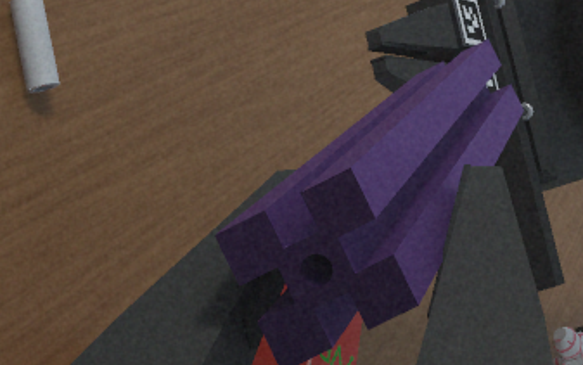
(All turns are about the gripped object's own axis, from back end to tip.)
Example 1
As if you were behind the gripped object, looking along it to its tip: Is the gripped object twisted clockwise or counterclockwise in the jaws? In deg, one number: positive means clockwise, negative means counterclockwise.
-25
